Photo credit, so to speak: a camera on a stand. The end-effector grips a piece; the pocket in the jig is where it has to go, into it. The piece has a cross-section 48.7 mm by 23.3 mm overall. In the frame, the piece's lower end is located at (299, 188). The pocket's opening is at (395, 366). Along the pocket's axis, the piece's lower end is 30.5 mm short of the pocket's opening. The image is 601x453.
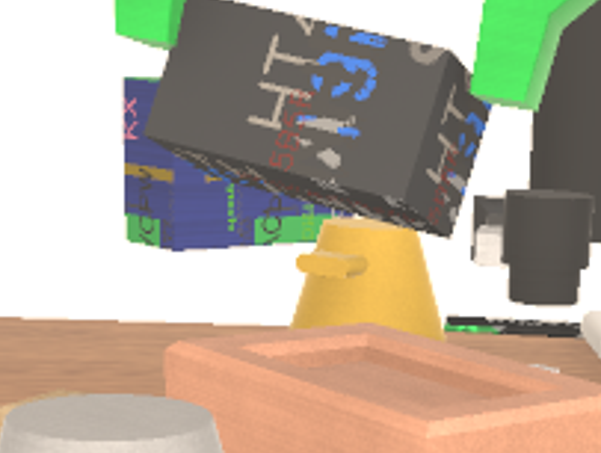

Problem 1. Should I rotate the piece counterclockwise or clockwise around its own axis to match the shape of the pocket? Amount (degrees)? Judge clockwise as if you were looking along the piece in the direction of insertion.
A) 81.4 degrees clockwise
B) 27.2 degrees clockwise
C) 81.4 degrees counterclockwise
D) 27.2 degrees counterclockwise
B

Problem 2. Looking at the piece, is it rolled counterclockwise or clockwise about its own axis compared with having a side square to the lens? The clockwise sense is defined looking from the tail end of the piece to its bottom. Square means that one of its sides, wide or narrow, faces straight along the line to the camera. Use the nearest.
clockwise

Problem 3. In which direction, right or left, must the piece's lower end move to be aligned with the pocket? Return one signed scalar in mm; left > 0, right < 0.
-17.3

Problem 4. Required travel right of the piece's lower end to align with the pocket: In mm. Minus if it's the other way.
17.3

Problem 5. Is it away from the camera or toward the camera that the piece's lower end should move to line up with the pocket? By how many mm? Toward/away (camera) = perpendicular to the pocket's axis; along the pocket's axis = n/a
Hard to tell from this view: somewhere between 6.0 mm toward and 6.0 mm away. I'd look again from closer, or from another side.

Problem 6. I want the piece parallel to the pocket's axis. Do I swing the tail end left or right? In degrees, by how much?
left, 16.0 degrees

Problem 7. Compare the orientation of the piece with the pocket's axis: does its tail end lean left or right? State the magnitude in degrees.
right, 16.0 degrees

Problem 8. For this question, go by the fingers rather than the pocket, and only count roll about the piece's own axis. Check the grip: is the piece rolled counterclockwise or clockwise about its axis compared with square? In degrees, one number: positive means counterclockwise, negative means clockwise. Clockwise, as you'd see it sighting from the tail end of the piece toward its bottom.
-11.0

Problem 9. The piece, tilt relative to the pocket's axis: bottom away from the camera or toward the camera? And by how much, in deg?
toward, 15.4 degrees

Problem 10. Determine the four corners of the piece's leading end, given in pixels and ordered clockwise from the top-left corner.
(143, 134), (403, 201), (450, 239), (208, 176)

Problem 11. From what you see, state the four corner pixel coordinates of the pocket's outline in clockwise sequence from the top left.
(251, 347), (366, 335), (549, 386), (431, 404)

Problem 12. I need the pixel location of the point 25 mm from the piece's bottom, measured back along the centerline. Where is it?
(343, 48)

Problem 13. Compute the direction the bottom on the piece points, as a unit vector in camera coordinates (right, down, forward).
[-0.30, 0.95, -0.01]

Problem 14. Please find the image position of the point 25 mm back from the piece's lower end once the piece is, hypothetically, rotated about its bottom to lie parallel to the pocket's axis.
(301, 34)

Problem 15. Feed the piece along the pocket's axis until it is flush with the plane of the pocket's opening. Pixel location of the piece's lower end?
(297, 364)
